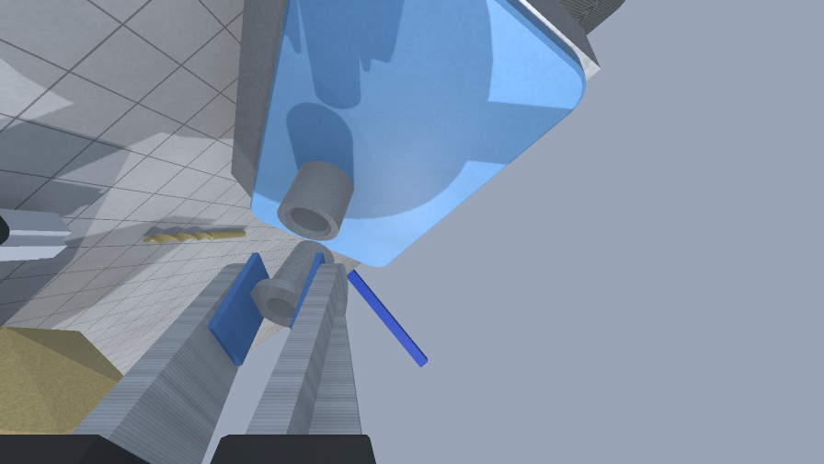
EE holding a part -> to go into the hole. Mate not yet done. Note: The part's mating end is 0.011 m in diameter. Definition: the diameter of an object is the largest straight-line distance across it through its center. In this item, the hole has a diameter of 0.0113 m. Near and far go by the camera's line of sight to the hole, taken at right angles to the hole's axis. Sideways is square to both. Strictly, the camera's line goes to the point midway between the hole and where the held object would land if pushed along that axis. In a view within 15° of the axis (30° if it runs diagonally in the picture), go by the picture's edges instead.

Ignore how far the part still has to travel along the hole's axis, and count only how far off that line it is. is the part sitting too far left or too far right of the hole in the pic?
too far right

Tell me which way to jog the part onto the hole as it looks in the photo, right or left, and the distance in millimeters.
Left, 5.1 millimeters

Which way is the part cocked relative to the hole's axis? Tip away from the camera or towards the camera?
away

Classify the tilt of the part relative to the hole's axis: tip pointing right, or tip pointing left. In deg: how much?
right, 8°
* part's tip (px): (314,256)
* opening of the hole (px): (308,223)
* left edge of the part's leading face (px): (295,246)
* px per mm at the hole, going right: 3.6
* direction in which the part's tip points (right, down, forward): [0.17, -0.60, 0.78]
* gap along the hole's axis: 10.4 mm
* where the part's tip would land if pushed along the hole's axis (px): (327,225)
